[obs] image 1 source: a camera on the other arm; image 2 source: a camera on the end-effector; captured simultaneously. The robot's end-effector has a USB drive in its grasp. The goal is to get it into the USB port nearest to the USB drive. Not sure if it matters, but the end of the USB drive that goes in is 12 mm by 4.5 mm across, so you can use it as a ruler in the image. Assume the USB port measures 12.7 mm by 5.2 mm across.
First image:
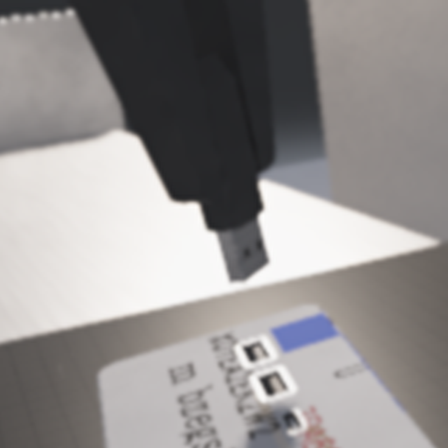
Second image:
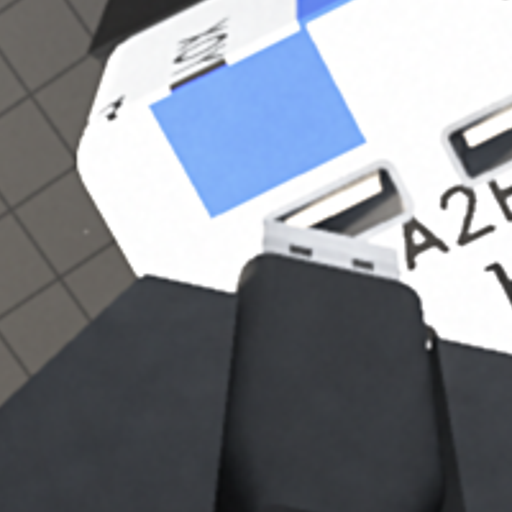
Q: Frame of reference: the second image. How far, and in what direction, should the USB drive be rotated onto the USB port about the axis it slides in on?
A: 40 degrees counterclockwise
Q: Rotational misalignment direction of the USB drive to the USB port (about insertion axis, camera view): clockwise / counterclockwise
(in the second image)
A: clockwise
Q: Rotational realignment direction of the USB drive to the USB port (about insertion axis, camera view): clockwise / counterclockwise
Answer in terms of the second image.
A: counterclockwise
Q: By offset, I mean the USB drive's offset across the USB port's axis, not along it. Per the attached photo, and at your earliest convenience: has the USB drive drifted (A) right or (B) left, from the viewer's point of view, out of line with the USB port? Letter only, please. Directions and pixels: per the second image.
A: B
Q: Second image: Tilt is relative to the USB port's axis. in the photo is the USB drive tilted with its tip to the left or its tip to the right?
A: right
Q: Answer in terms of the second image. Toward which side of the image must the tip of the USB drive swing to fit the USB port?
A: Left
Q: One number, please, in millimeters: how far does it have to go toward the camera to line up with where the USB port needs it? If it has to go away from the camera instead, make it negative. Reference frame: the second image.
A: -3 mm
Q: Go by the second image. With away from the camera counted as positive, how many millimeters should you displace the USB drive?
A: 3 mm
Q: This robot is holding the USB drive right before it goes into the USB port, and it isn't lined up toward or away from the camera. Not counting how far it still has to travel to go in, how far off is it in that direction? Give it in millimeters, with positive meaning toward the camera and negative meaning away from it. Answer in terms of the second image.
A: +3 mm
